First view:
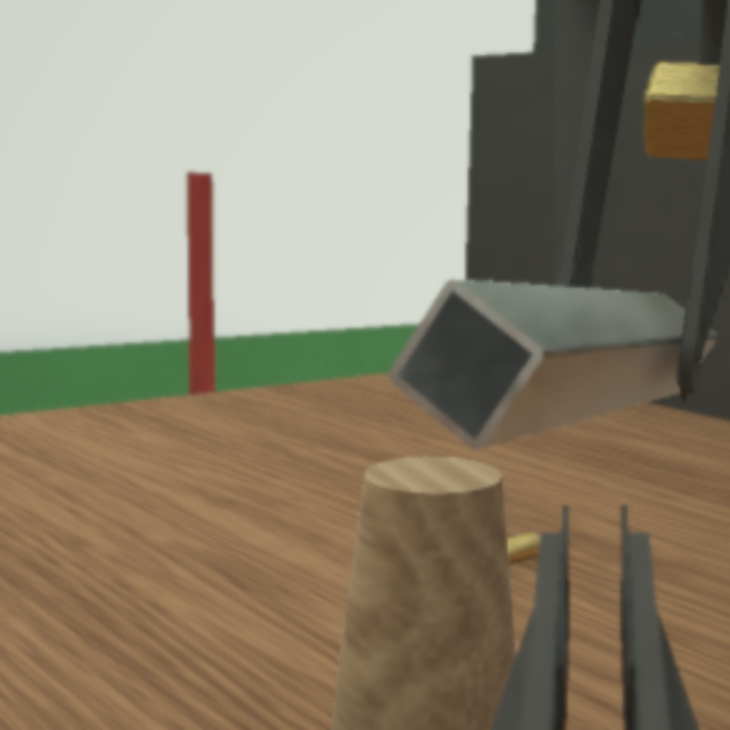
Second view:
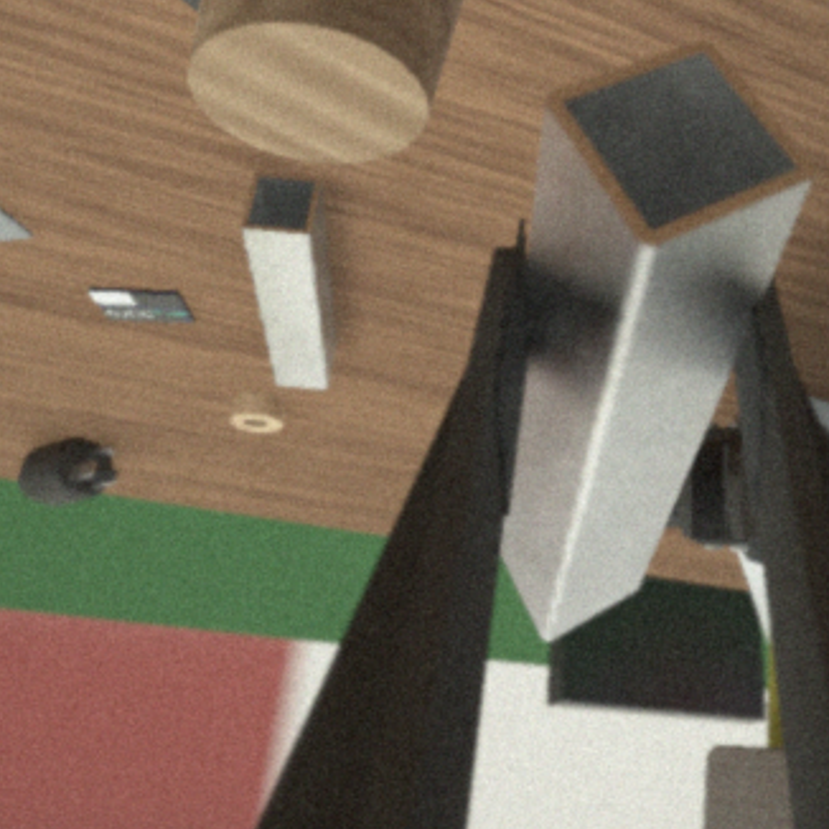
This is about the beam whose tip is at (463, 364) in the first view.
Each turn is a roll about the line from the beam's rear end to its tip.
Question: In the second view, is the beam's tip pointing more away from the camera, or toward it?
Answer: Away

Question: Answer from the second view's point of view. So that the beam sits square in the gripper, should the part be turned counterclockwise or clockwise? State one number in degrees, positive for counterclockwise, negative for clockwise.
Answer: -31

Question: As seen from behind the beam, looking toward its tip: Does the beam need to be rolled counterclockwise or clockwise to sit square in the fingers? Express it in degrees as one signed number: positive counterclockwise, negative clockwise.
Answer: -31

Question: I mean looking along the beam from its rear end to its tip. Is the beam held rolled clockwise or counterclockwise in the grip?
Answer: Counterclockwise

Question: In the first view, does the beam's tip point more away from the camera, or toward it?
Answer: Toward

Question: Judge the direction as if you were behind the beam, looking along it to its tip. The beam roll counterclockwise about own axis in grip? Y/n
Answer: Yes
